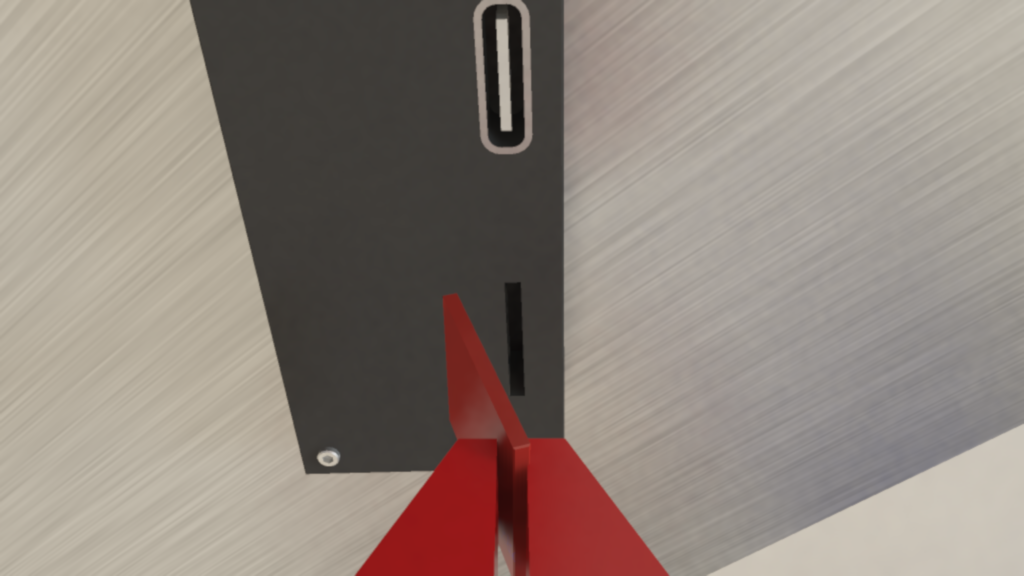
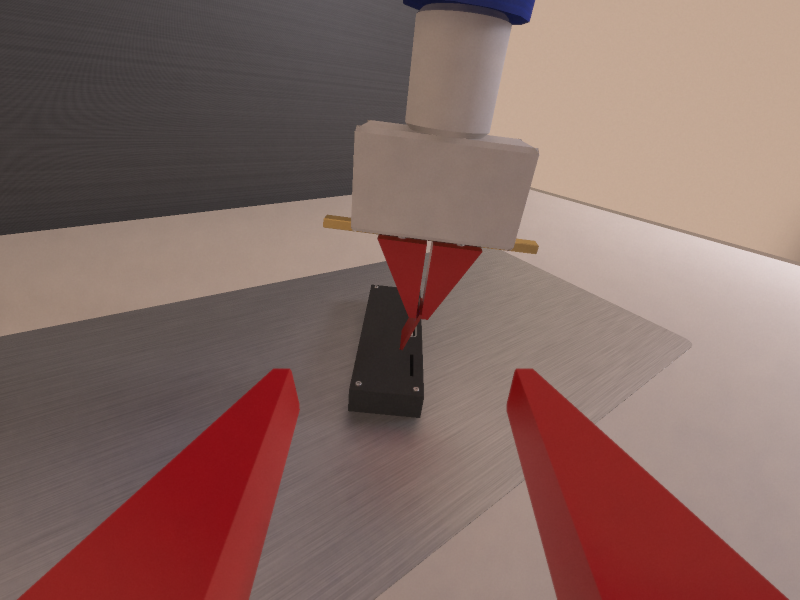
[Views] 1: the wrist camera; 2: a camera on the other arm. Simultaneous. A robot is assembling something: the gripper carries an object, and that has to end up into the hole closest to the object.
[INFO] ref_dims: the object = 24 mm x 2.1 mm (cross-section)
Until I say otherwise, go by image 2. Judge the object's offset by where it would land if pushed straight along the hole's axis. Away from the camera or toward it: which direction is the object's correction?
Toward the camera.
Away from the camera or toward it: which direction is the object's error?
Away from the camera.
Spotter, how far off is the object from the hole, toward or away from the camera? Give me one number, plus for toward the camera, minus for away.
-8.1 mm
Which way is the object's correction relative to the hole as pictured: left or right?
Right
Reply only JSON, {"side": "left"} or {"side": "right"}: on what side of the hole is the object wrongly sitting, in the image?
{"side": "left"}
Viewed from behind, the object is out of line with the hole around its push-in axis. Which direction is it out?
Clockwise
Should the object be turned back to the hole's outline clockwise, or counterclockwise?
counterclockwise
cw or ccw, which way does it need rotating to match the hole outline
ccw
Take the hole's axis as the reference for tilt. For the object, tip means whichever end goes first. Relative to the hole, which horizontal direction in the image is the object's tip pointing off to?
Left
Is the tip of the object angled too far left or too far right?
Too far left
